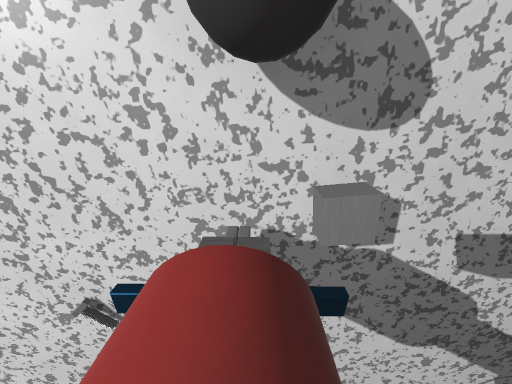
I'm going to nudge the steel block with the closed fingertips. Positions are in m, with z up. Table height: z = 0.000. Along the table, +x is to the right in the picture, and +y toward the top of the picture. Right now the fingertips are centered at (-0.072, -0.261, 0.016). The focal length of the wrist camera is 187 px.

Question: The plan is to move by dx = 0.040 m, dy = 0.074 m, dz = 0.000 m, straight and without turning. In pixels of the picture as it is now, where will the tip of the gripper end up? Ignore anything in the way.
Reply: (308, 128)

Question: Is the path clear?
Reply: Yes.

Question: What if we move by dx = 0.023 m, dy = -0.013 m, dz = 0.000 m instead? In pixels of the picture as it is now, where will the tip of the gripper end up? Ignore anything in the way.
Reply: (271, 254)

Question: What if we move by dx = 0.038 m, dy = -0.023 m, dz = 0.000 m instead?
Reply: (291, 265)
